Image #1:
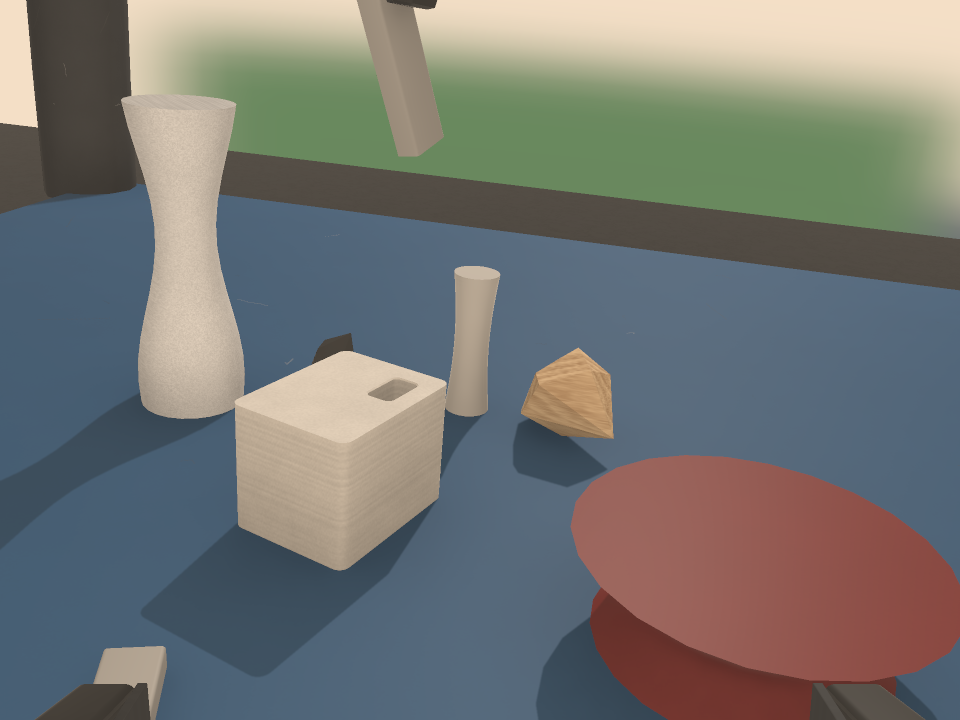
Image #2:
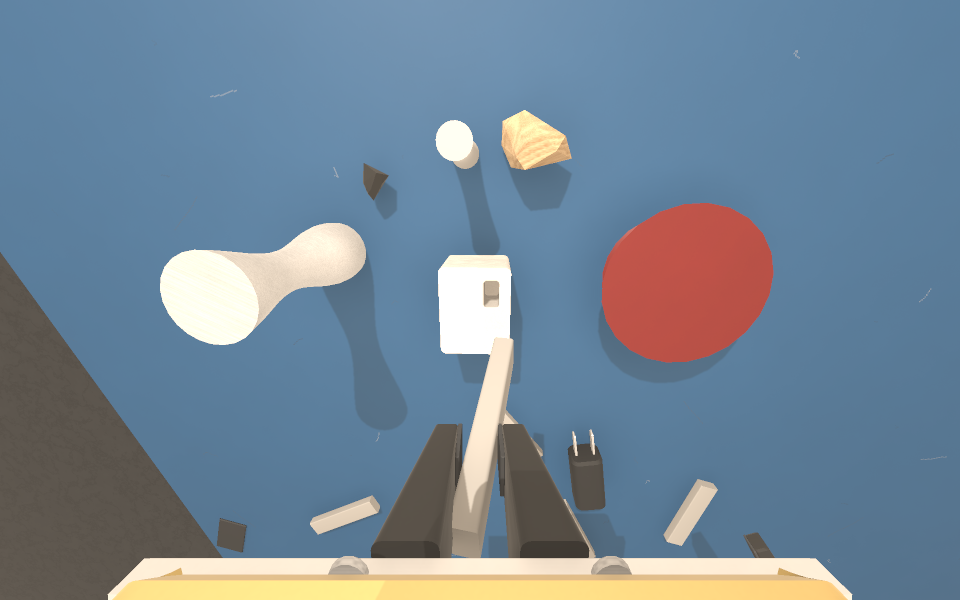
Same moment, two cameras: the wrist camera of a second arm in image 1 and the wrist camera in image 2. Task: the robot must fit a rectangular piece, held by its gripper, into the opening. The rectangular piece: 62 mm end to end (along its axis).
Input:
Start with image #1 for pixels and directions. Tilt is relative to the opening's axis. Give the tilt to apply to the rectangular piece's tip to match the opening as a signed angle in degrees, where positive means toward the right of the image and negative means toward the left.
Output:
-17°

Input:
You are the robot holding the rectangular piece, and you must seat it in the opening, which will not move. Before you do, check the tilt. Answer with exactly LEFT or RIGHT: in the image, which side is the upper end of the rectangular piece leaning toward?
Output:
LEFT

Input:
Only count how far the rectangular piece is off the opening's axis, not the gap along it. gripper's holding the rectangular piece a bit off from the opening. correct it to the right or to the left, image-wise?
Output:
to the left

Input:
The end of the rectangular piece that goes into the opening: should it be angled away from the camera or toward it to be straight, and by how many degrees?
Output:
Toward the camera, 9°

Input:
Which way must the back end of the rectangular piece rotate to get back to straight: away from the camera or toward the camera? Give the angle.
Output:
Away from the camera, 9°

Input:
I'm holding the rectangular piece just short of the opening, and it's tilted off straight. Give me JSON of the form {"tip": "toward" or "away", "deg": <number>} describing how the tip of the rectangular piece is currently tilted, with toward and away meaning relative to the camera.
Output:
{"tip": "away", "deg": 9}

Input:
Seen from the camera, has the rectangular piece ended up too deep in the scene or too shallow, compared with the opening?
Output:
Too shallow
